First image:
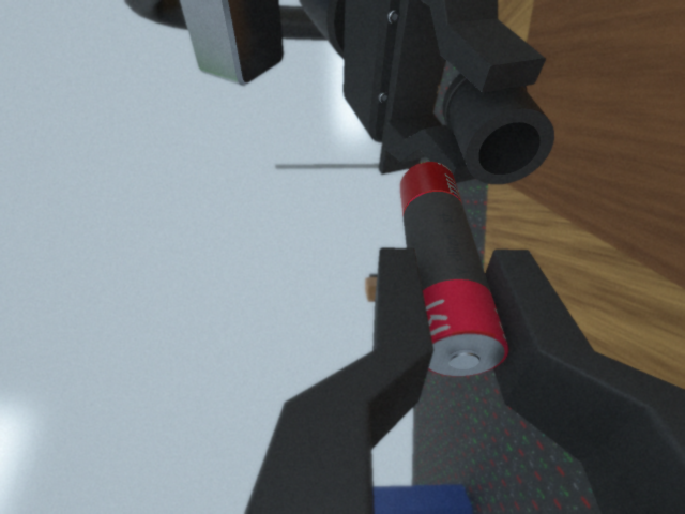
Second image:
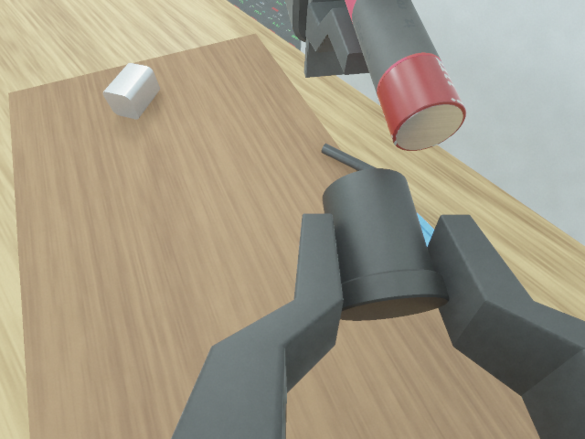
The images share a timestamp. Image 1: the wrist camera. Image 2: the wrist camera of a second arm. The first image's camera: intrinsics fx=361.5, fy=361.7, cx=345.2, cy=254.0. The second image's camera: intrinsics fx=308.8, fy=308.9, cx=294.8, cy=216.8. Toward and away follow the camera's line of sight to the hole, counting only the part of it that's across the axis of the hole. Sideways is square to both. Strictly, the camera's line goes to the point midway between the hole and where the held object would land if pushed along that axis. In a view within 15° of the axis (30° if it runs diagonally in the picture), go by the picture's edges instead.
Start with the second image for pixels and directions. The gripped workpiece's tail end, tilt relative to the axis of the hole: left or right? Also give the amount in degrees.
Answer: 2° left
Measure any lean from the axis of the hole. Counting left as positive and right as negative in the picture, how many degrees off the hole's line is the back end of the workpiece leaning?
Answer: 2°
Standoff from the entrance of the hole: 0.0032 m
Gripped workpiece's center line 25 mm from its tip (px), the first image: x=436, y=233
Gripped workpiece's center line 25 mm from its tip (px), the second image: x=401, y=64
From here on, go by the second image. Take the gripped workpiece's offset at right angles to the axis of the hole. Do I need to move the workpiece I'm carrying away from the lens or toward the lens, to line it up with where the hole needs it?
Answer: I need to move it away from the lens.
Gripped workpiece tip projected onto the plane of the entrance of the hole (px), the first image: x=425, y=179
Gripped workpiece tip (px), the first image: x=426, y=185
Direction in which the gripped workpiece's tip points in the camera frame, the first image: [0.04, -0.69, 0.72]
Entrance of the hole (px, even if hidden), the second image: x=364, y=193
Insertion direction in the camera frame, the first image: [0.02, -0.72, 0.69]
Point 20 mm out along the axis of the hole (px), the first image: x=529, y=187
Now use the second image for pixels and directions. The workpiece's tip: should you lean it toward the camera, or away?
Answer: toward
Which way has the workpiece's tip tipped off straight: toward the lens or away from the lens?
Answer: Away from the lens, by 2°.
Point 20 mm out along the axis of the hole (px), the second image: x=353, y=145
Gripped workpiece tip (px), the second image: x=428, y=129
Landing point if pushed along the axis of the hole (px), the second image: x=432, y=138
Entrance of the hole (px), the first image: x=508, y=150
